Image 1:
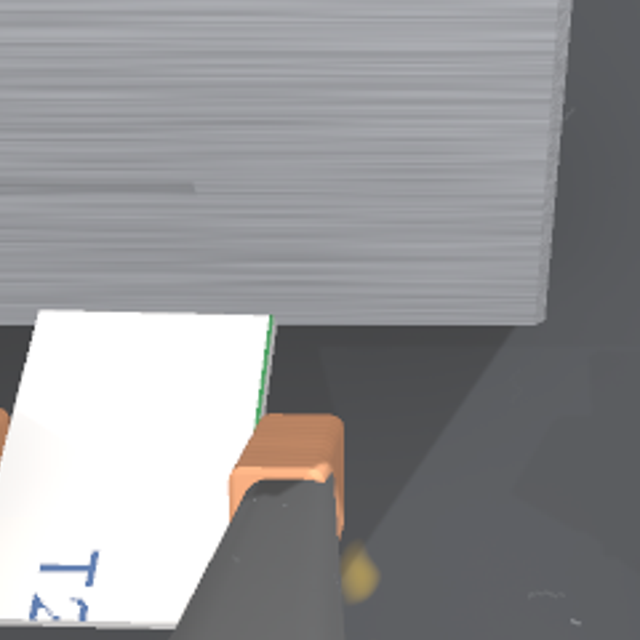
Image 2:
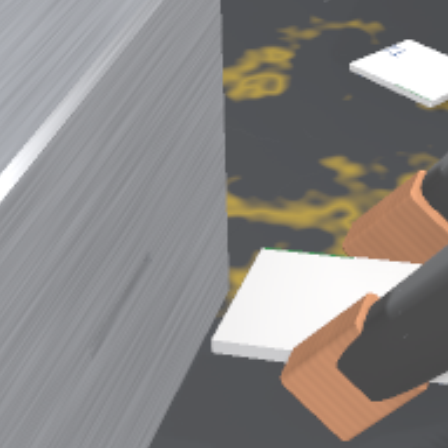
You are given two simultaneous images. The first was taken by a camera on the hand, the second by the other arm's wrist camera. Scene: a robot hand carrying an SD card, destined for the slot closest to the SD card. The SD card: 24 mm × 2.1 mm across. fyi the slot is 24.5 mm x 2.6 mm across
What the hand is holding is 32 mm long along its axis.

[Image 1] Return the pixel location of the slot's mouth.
(79, 189)
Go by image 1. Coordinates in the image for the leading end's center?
(158, 316)
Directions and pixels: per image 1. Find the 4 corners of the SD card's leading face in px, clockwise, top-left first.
(39, 308), (274, 314), (276, 324), (45, 319)
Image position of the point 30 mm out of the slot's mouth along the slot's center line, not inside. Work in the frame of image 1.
(27, 454)
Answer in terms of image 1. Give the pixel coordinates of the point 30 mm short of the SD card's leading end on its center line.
(103, 602)
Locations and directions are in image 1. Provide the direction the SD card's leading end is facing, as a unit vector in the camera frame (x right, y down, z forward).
[0.02, -0.82, 0.57]
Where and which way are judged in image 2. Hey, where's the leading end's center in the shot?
(237, 297)
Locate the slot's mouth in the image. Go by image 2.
(122, 301)
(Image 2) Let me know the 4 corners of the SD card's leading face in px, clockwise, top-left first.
(261, 246), (262, 258), (211, 352), (210, 339)
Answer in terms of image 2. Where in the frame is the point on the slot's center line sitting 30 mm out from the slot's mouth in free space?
(337, 336)
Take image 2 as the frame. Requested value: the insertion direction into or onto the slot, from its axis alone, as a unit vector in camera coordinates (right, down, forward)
[-0.94, -0.11, 0.31]
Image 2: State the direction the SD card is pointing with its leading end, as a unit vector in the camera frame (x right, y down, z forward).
[-0.93, -0.07, 0.36]
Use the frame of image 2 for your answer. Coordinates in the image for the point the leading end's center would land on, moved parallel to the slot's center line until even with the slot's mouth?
(146, 283)
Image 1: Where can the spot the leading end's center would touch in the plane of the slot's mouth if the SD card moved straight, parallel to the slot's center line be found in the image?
(175, 205)
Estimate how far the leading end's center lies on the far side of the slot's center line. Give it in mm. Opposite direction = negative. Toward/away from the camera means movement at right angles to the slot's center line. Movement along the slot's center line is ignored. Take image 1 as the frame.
0.1
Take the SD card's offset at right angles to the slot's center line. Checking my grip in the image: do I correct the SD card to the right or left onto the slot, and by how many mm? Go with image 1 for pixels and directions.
Left, 10.0 mm
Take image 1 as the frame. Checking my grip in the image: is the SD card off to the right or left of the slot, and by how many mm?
Right, 10.0 mm
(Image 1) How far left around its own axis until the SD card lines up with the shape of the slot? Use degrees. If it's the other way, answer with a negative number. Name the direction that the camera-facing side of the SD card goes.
0
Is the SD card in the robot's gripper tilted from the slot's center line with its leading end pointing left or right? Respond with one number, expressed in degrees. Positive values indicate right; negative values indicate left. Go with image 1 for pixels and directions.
2
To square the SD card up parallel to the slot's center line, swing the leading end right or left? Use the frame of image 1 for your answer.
left
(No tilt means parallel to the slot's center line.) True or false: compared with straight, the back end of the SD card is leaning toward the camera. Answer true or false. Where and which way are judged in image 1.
true
